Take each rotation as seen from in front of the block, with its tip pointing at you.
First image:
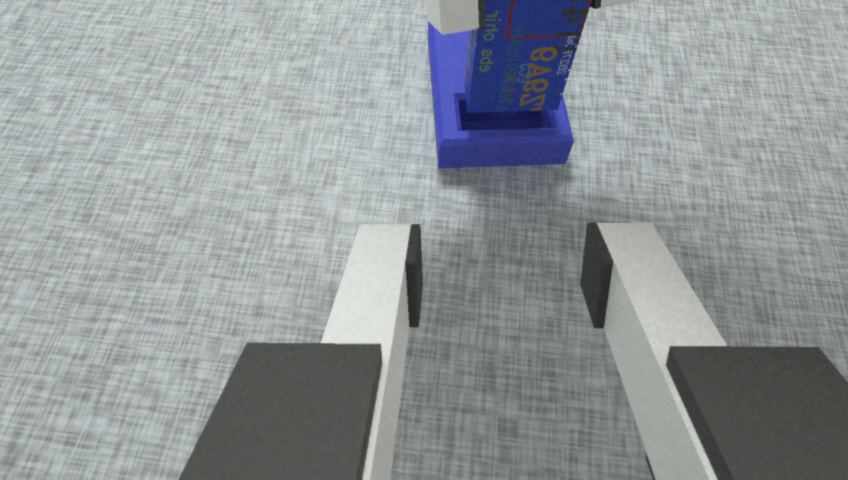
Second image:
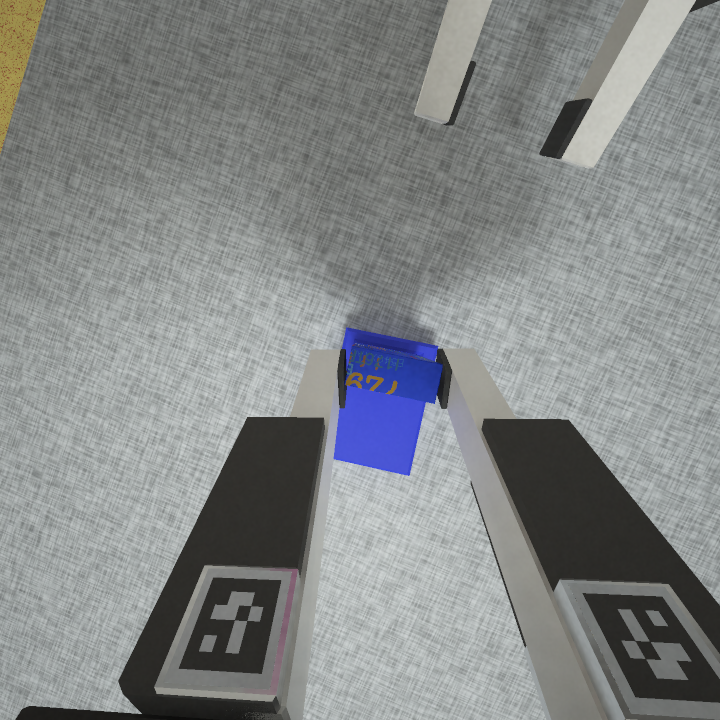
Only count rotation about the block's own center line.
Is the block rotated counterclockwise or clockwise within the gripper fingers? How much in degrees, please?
counterclockwise, 12°

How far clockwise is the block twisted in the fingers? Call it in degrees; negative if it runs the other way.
-12
